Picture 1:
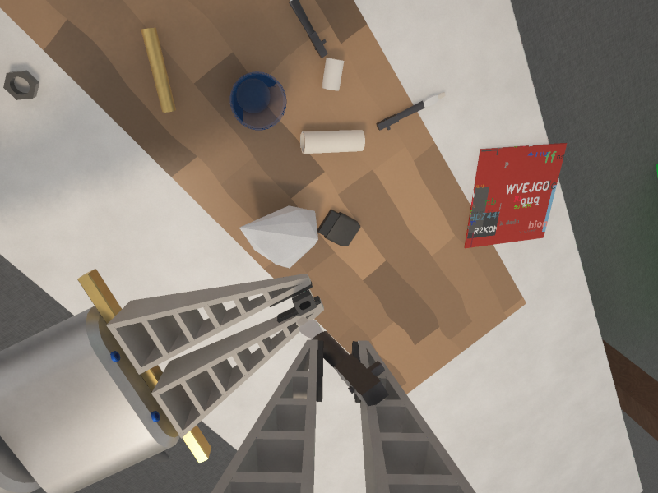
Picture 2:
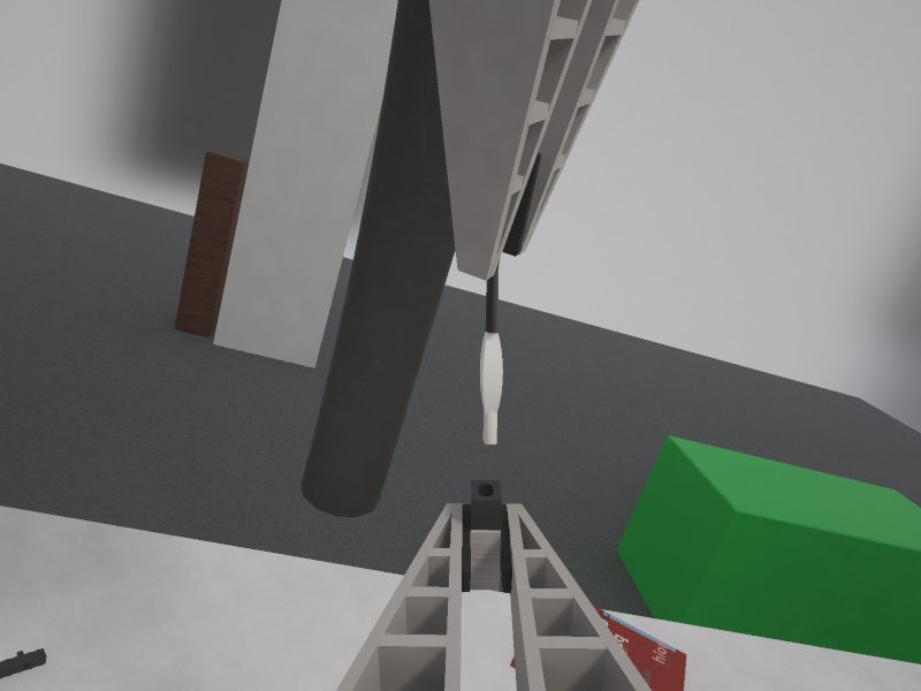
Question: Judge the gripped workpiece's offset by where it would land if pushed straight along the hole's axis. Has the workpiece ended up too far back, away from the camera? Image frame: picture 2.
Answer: No
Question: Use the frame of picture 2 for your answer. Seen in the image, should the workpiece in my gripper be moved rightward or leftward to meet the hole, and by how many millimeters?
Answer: Leftward, 0.6 mm
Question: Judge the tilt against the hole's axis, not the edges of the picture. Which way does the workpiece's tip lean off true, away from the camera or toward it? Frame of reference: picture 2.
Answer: Toward
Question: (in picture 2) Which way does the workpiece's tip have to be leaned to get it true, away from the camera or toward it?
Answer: Away
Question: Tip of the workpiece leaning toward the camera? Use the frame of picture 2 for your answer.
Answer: Yes
